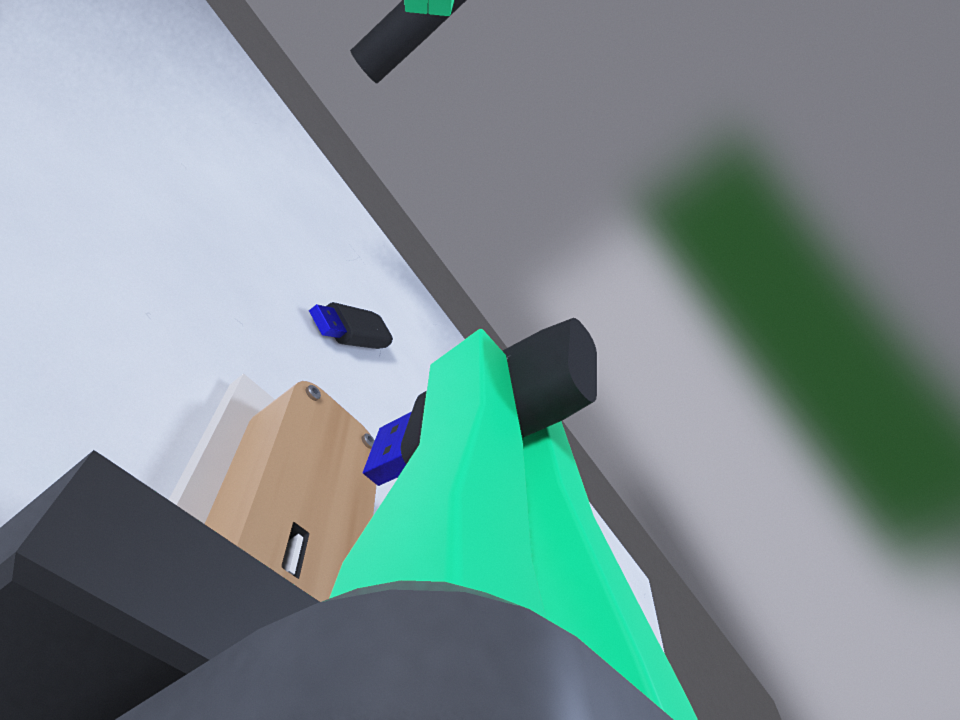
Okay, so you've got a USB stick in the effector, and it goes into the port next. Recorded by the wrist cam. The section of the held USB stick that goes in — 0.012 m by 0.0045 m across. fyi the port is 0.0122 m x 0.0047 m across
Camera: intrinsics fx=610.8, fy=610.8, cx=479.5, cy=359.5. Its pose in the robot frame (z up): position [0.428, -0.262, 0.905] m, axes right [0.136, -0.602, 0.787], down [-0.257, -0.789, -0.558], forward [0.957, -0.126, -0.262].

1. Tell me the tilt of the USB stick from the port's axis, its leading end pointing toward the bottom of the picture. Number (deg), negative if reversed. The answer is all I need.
-7

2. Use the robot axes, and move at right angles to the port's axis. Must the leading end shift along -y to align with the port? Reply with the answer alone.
Yes

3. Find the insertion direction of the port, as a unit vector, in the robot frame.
[0.00, 0.00, -1.00]

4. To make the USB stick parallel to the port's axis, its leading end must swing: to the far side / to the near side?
Near side

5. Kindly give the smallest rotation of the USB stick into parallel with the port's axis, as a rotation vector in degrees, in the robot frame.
[-5, 15, 0]

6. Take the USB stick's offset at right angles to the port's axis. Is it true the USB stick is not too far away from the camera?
No

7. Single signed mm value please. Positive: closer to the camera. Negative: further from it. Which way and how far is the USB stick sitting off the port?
-2

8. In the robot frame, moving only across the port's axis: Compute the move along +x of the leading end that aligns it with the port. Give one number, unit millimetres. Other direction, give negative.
-3

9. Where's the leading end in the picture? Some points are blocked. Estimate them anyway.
(378, 456)

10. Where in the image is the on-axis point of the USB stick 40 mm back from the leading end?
(547, 375)

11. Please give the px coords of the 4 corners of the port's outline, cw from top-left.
(293, 520), (309, 533), (299, 579), (280, 567)

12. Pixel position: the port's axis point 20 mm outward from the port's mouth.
(369, 500)

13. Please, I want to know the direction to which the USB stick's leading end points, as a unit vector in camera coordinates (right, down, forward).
[-0.77, 0.41, 0.49]

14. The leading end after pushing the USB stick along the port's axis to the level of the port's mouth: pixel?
(285, 521)

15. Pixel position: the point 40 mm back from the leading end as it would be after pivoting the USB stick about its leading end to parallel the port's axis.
(545, 340)
